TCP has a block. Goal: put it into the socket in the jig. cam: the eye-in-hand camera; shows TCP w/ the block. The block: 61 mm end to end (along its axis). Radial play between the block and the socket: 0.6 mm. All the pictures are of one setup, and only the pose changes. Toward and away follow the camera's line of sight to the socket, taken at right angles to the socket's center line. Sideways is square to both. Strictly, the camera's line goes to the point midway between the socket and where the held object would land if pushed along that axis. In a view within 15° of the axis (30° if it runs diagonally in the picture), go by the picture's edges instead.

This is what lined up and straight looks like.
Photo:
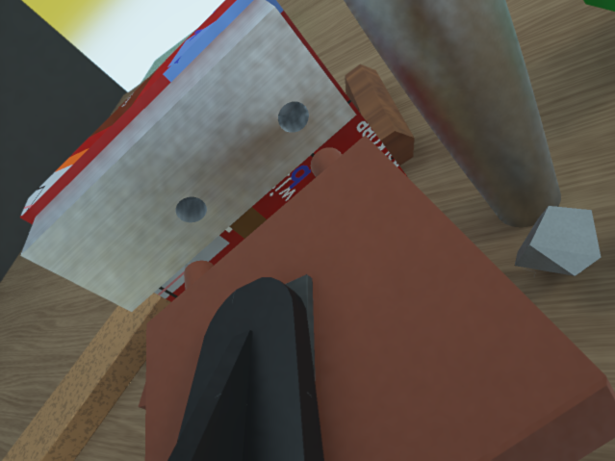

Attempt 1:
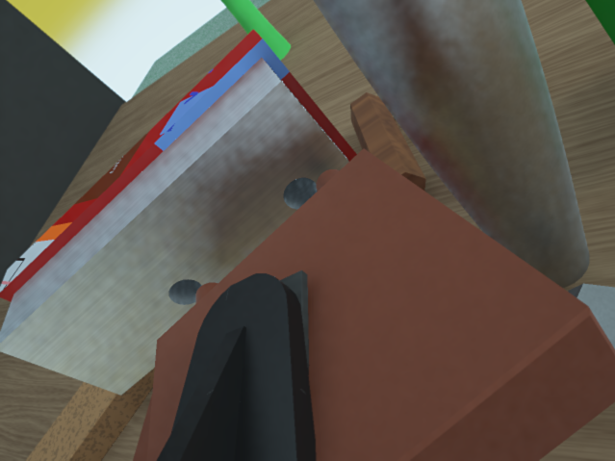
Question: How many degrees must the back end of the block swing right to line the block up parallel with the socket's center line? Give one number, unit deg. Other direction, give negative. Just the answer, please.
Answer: 0
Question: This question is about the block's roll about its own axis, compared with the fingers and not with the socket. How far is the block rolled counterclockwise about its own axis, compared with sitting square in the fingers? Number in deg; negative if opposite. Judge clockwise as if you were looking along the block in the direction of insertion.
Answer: 0
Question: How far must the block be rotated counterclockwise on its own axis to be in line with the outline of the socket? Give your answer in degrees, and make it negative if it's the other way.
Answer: 0
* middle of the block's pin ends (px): (269, 240)
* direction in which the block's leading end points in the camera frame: [-0.25, -0.42, 0.87]

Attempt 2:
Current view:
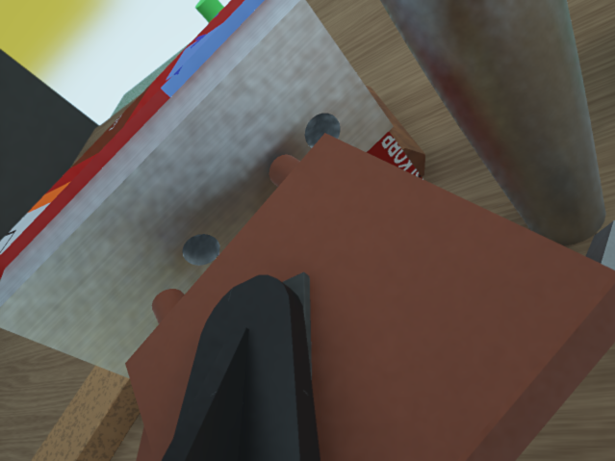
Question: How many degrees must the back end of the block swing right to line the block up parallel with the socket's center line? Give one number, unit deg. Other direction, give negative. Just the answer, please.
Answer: -10
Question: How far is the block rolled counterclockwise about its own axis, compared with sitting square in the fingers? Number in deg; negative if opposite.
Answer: 0
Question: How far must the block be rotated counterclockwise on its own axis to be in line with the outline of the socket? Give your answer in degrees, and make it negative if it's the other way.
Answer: 0
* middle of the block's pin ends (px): (225, 235)
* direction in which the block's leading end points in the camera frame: [-0.52, -0.43, 0.74]

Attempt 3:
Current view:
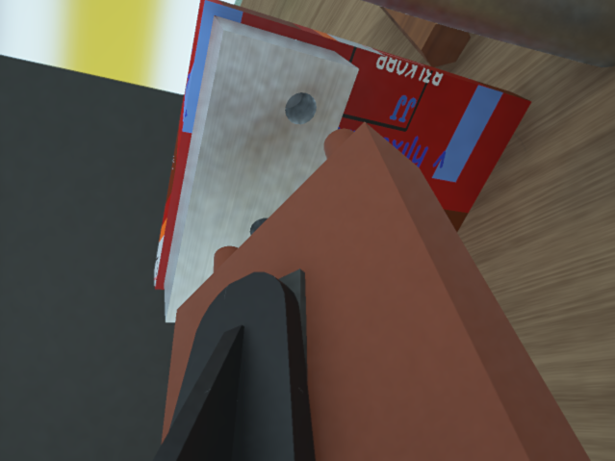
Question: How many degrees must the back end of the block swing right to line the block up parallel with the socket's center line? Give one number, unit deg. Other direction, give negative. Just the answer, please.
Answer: 10
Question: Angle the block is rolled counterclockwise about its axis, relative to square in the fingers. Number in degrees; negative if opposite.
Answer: 11
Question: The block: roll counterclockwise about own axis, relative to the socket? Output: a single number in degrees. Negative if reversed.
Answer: -23
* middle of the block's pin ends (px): (280, 203)
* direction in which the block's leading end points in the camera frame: [-0.13, -0.66, 0.74]

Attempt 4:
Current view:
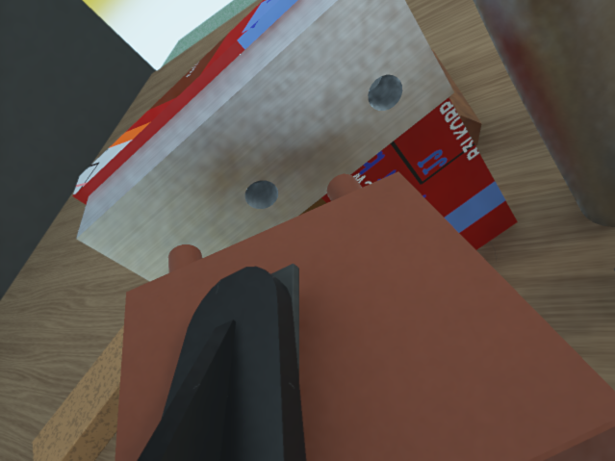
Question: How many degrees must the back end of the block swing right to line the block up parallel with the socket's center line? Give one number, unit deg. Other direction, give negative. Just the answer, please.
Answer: -3
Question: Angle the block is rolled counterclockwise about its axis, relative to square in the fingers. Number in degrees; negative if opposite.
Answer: -20
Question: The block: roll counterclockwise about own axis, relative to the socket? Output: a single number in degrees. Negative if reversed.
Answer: -20
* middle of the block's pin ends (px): (263, 221)
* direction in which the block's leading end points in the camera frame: [-0.28, -0.56, 0.78]

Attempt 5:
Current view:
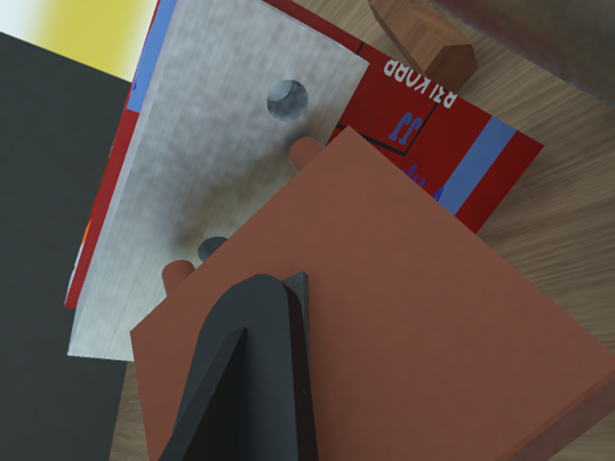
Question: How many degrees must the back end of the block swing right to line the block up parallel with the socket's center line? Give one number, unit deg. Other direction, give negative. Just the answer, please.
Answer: -7
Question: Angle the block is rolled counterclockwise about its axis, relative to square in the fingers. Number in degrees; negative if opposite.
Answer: 0
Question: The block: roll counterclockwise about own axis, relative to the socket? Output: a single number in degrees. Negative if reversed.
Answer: -24
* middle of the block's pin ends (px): (239, 212)
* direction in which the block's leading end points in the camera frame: [-0.41, -0.58, 0.71]

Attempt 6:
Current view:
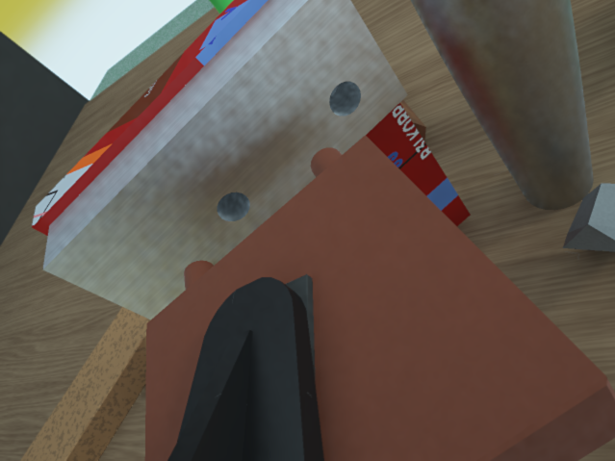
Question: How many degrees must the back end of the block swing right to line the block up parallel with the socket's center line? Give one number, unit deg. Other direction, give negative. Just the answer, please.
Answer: 5
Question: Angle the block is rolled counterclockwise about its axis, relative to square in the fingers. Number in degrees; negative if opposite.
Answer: 0
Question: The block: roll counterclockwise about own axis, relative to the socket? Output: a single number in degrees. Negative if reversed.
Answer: 0
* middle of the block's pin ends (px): (260, 218)
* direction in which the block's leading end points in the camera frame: [-0.28, -0.56, 0.78]

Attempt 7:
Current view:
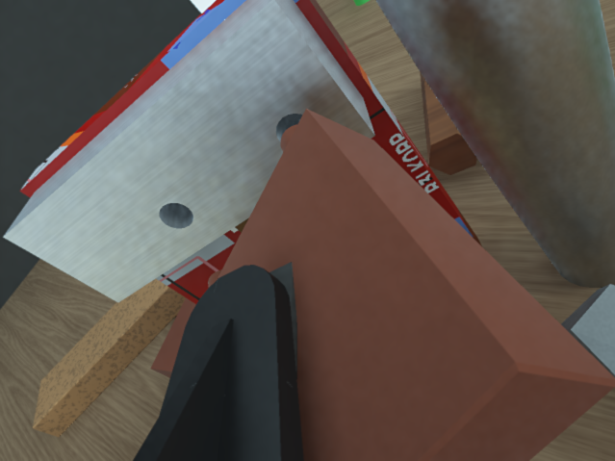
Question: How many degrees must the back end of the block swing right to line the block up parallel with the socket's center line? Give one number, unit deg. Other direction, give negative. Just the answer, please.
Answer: -12
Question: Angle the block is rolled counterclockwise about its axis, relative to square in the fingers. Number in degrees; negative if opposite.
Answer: 22
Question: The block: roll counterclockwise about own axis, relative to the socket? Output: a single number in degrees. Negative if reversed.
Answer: 22
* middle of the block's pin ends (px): (257, 215)
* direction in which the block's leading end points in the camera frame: [-0.28, -0.56, 0.78]
